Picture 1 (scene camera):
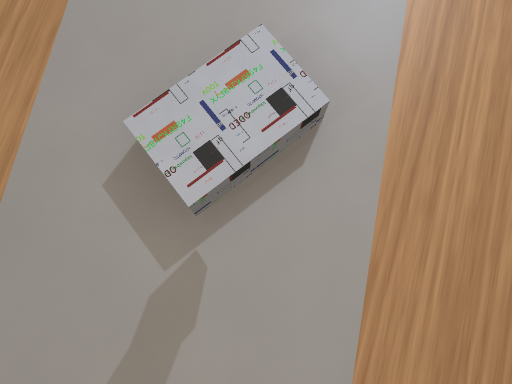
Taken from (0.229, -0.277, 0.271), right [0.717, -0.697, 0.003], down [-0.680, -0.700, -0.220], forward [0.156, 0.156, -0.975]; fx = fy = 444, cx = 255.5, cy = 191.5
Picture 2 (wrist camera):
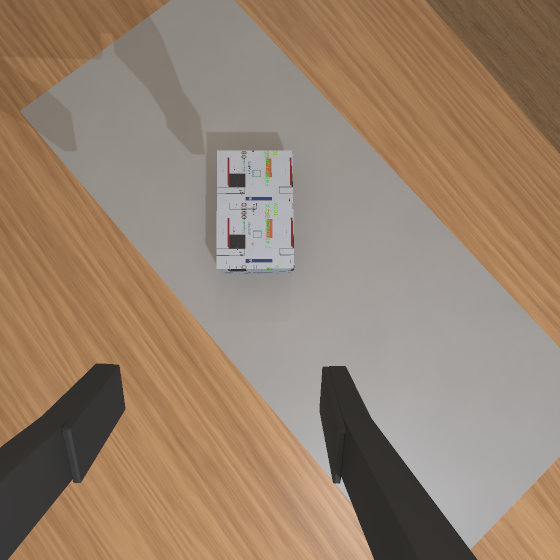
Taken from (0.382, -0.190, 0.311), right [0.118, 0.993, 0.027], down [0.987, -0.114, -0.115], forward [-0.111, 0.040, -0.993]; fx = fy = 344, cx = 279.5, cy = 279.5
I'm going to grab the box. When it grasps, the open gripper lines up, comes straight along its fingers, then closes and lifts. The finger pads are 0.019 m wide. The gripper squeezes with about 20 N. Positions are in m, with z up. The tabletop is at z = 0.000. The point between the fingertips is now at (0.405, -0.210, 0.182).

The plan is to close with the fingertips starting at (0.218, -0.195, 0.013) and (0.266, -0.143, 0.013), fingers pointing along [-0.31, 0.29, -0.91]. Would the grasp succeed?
No
